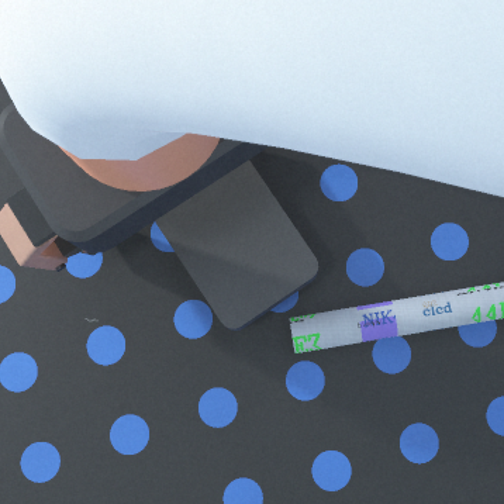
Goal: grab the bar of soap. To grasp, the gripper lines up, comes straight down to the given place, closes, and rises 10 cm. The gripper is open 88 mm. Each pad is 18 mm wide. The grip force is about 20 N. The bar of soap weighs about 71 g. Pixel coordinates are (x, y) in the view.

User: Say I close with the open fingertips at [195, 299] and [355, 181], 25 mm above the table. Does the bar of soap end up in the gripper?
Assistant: No
